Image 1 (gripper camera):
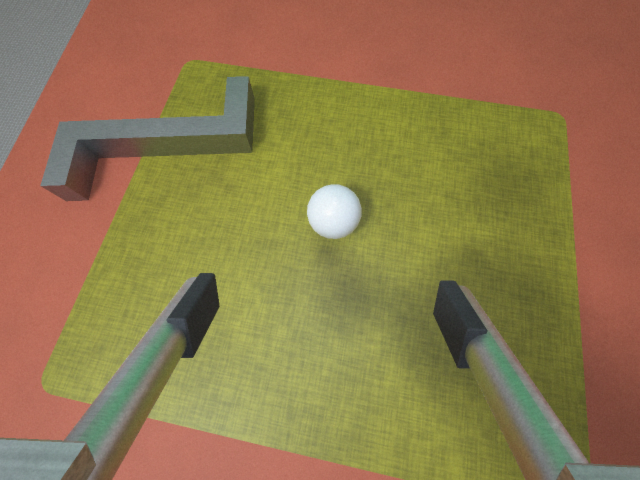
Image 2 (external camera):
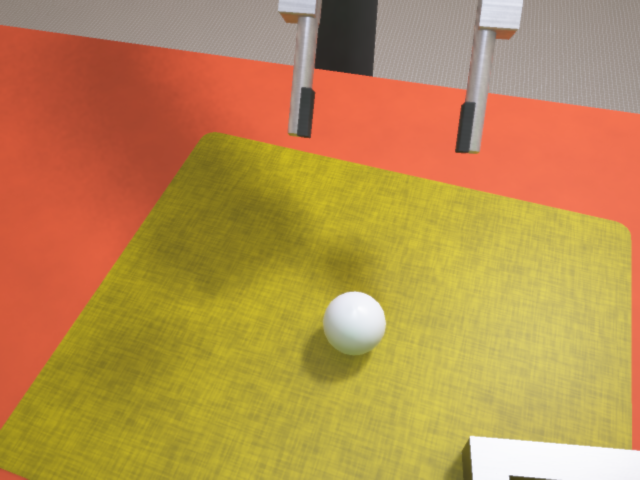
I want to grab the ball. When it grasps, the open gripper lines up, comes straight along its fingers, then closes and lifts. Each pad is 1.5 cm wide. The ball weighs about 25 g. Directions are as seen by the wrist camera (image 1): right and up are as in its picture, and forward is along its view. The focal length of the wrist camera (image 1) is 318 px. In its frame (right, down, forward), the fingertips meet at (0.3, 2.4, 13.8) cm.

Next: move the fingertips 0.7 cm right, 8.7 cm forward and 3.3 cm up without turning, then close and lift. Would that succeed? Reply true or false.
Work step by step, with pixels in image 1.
Open fingertips: (267, 224) and (401, 227)
Their height above the table: 4.1 cm
Way in: clear.
Between the pads: nothing. They close 0.7 cm short of it.
Answer: false

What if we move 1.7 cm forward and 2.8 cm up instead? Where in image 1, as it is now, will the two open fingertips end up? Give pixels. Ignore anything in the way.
(229, 229) and (422, 234)

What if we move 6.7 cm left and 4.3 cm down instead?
(66, 389) and (281, 398)

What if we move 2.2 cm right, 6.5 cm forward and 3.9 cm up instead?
(284, 214) and (433, 218)

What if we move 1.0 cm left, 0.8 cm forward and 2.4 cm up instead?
(202, 237) and (408, 242)

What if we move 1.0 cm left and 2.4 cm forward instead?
(213, 283) and (398, 289)

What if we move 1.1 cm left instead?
(193, 290) and (411, 297)

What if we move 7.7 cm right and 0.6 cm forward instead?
(389, 288) and (601, 295)
